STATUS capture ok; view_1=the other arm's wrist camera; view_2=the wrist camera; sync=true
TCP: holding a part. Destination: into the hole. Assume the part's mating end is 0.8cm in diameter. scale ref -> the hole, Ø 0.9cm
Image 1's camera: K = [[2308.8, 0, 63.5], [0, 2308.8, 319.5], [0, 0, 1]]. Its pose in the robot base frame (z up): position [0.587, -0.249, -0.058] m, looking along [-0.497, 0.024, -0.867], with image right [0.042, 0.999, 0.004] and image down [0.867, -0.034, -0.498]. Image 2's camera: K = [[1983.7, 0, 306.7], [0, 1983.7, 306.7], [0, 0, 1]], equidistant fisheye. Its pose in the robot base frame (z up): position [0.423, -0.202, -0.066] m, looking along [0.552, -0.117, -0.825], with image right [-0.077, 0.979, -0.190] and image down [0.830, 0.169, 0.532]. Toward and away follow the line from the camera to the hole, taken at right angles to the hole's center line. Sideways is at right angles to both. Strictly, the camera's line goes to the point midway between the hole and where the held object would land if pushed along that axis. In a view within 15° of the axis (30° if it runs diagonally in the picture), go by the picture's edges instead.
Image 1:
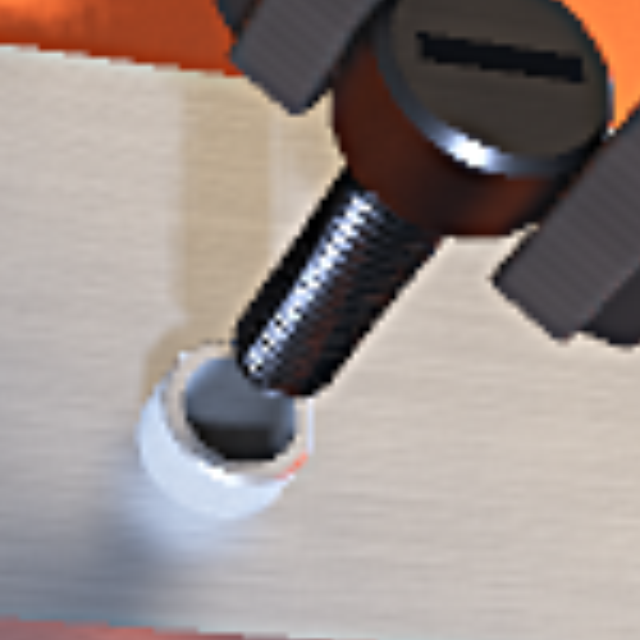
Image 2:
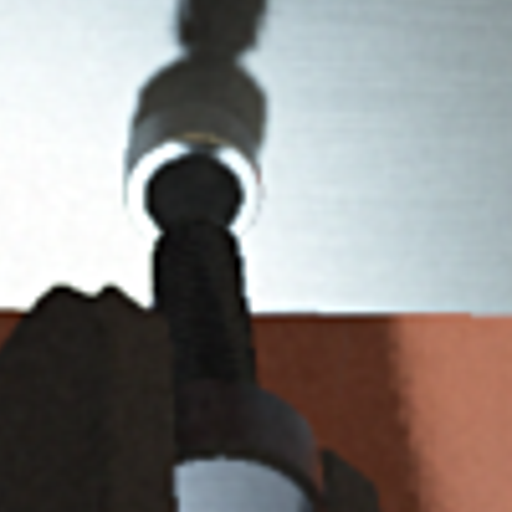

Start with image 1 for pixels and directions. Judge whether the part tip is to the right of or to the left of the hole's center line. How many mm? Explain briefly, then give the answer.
Tip at (282, 353), hole at (240, 409)
Gap along the axis ≈ 8.8 mm
Pushed straight in, it lands at (239, 410)
Its miss has a component of 0.0 px left
Scale that way ≈ 13.69 px/mm
Offset = 0.0 / 13.69 = 0.0 mm
=> 0.0 mm

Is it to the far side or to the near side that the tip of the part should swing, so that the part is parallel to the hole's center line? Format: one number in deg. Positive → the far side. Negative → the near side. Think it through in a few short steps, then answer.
If it were straight, the part would be seen about 36° from end-on
It's seen about 36° from end-on
Its tail end leans 36 - 36 = 0°
=> 0
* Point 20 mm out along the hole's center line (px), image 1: (343, 271)
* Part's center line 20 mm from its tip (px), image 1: (395, 201)
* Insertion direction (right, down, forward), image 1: [-0.28, 0.49, 0.83]
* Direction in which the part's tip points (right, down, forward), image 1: [-0.28, 0.49, 0.83]
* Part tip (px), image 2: (195, 254)
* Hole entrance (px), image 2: (193, 197)
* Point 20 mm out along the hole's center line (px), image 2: (202, 331)
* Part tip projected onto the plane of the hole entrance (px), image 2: (191, 199)
